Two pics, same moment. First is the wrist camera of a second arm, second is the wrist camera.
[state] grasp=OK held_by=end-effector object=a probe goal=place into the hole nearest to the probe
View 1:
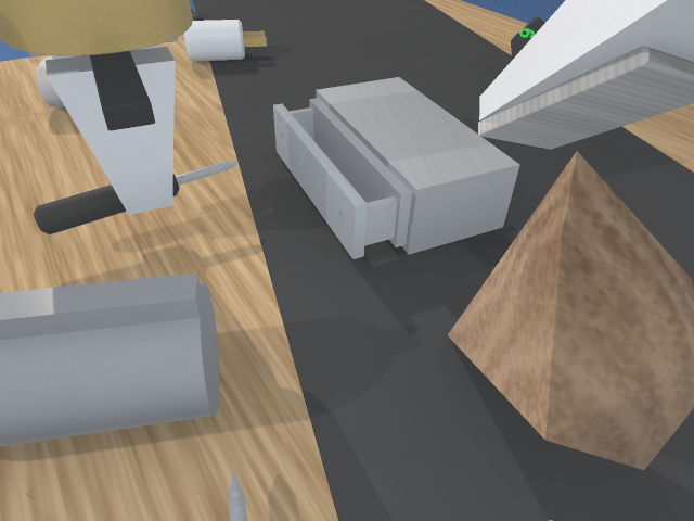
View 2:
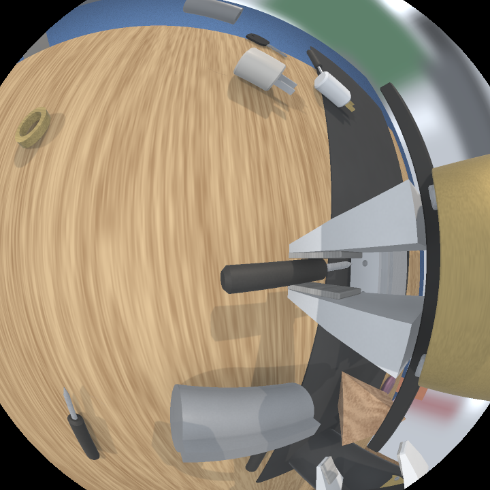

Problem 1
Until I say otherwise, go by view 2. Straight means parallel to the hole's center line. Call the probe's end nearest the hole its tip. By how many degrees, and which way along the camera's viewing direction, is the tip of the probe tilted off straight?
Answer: 3° toward the camera
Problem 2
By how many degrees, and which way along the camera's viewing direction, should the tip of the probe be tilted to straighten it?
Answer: 3° away from the camera
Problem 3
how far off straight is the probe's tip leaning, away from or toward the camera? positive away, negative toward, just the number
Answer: -3°
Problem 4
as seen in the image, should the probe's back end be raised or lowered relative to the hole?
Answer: it should be raised.
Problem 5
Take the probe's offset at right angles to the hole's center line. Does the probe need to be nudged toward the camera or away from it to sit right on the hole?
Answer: Away from it
